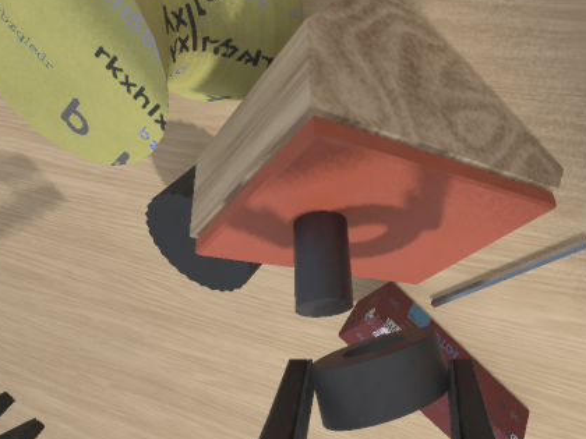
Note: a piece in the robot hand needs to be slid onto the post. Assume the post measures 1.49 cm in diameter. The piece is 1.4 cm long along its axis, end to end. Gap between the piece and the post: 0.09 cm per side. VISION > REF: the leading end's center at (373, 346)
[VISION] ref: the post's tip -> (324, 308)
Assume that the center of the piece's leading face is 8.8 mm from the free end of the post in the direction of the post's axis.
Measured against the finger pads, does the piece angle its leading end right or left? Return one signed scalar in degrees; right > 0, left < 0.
-16
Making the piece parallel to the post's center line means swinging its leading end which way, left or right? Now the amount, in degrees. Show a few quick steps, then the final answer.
Leading end at (373, 346)
10 mm back along its center line: (383, 386)
If it were straight, that would be at (377, 387)
The difference has a component of 6.7 px right
At about 3.97 px/mm, that's 6.7 / 3.97 = 1.7 mm
Its back end leans asin(1.7 / 10) = 10° that way, so its leading end points left
Final answer: Right, 10°
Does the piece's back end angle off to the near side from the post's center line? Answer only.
No
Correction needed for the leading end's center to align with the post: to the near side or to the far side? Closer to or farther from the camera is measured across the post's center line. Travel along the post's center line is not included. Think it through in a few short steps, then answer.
Leading end at (373, 346), post at (324, 308)
Gap along the axis ≈ 8.8 mm
Pushed straight on, it lands at (370, 312)
Its miss has a component of 9.3 px to the far side
Scale that way ≈ 1.17 px/mm
Offset = 9.3 / 1.17 = 7.9 mm
Final answer: Near side
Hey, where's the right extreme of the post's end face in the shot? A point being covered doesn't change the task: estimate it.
(354, 304)
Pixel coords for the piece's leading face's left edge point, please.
(309, 366)
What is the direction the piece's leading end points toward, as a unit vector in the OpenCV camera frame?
[-0.27, -0.94, 0.20]
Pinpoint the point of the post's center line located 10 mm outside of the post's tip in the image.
(327, 349)
